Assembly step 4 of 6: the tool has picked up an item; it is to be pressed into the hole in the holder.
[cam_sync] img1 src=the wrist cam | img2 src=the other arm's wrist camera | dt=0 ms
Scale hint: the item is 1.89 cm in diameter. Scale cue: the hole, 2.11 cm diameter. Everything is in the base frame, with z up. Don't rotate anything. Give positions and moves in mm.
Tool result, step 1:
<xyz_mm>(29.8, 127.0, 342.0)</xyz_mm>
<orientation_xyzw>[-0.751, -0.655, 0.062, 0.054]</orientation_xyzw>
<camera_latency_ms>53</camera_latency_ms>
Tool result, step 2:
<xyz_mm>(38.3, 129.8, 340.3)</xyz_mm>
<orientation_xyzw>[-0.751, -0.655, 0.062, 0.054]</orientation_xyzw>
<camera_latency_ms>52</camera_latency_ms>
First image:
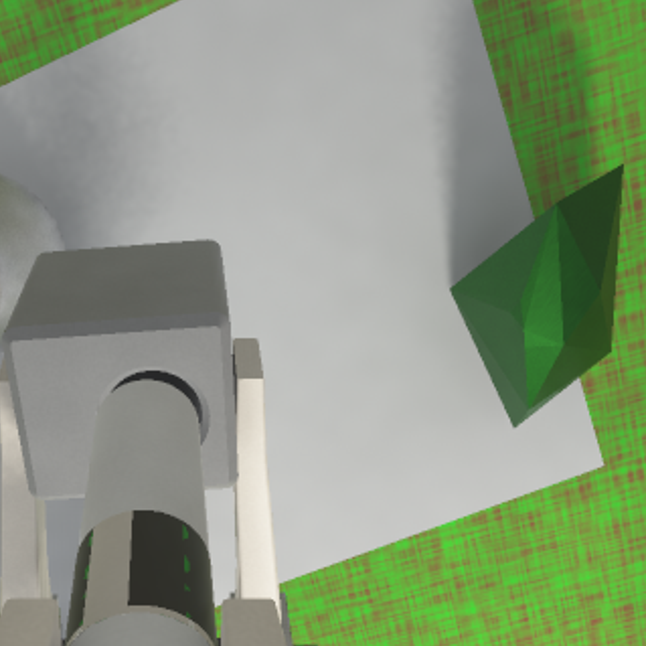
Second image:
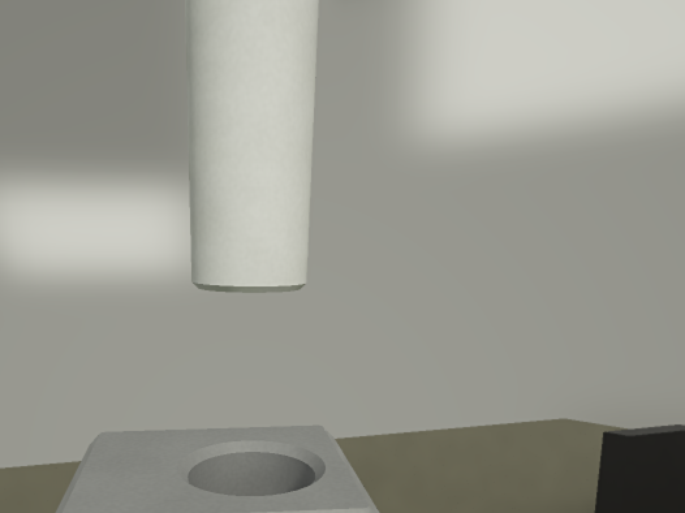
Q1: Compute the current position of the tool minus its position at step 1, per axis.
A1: (8.5, 2.8, -1.7)
